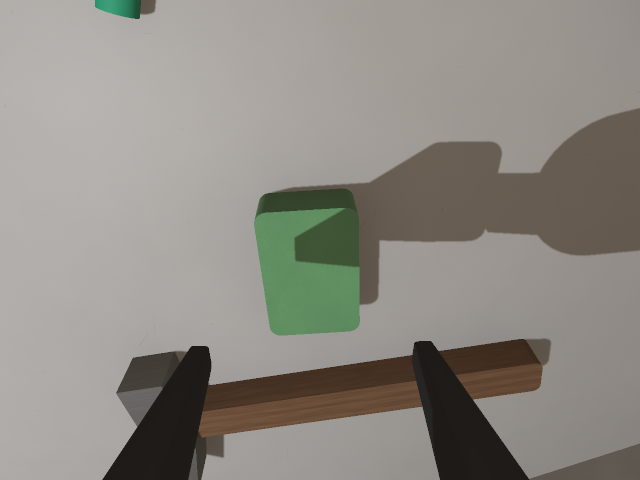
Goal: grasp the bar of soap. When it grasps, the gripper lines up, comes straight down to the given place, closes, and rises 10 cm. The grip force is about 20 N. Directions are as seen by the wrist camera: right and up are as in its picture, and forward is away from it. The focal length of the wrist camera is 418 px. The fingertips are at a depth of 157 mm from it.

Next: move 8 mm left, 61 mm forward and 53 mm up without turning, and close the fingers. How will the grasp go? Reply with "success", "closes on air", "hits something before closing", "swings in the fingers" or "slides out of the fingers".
success

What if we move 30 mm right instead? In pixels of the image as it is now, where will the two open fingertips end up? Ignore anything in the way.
(290, 355) and (492, 351)

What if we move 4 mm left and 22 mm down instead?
(199, 414) and (402, 409)

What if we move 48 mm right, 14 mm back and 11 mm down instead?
(339, 397) and (560, 392)

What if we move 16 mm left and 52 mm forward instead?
(205, 326) and (358, 323)

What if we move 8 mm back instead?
(204, 361) and (417, 356)

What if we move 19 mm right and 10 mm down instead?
(261, 382) and (464, 377)

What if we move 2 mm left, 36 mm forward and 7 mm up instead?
(227, 317) and (392, 314)
